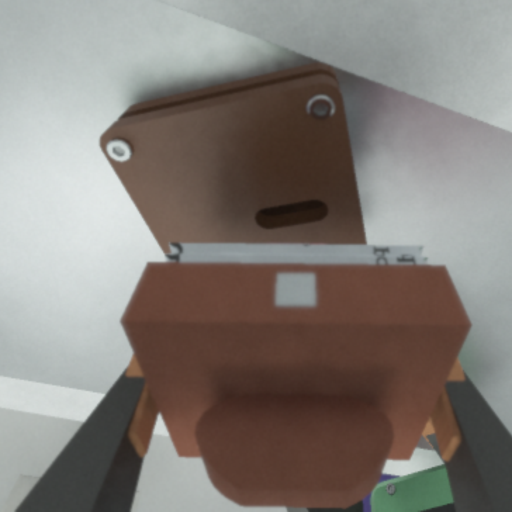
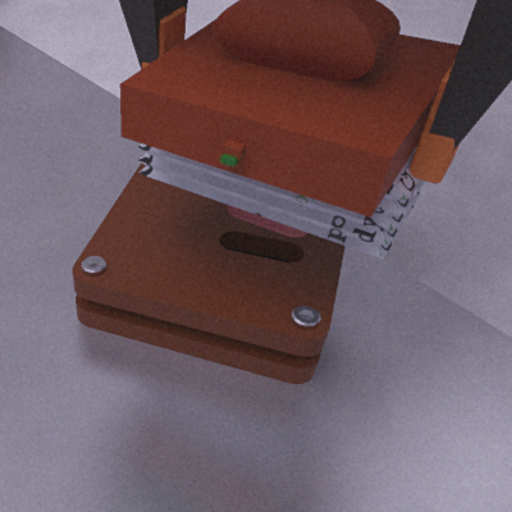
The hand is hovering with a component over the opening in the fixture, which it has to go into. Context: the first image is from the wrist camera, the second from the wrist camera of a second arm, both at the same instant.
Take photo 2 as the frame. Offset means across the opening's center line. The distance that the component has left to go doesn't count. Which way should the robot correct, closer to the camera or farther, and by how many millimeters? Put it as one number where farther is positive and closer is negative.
+3.6 mm
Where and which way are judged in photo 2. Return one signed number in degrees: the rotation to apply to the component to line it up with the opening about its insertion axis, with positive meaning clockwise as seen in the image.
-13
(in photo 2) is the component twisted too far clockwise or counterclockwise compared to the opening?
clockwise
